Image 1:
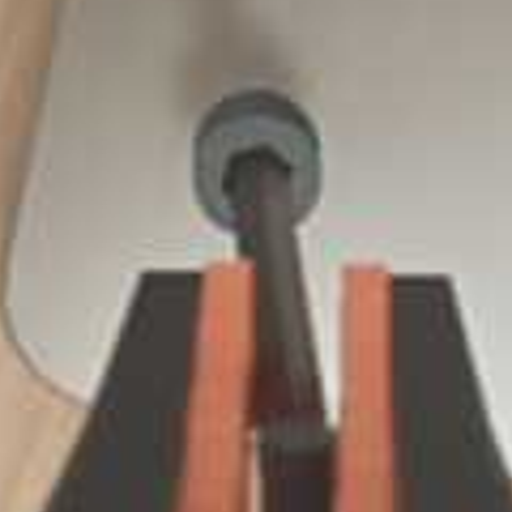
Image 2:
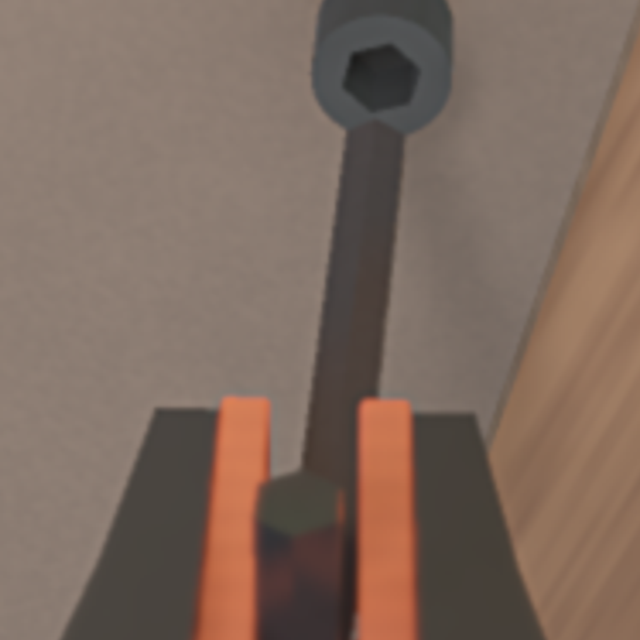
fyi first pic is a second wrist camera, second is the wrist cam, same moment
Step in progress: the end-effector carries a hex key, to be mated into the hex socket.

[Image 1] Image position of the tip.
x=259, y=191

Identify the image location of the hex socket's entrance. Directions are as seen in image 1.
x=257, y=178

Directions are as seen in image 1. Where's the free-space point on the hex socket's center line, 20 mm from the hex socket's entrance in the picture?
x=258, y=311

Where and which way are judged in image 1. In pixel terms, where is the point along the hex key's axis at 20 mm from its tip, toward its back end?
x=275, y=307

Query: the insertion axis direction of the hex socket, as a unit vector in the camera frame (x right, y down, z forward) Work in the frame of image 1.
[-0.04, -0.37, 0.93]

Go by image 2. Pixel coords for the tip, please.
x=375, y=144

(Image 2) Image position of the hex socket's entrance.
x=381, y=78

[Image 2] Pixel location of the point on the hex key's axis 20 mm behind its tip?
x=343, y=414

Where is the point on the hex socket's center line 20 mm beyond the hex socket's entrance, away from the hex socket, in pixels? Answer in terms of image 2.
x=364, y=313

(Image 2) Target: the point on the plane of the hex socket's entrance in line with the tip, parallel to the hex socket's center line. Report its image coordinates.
x=379, y=93

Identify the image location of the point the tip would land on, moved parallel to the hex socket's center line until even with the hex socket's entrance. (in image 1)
x=258, y=163

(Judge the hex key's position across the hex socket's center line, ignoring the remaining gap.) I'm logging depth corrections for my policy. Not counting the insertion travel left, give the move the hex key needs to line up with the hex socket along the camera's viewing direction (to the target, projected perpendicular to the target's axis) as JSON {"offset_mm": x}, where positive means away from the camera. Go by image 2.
{"offset_mm": -0.9}

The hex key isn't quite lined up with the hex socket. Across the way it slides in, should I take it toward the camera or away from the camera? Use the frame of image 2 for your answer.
toward

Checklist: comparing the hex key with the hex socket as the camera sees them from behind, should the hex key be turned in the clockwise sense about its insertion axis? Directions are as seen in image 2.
Yes

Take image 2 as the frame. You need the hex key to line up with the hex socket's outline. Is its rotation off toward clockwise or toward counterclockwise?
It's off toward counterclockwise.

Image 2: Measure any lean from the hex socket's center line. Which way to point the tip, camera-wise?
Away from the camera.
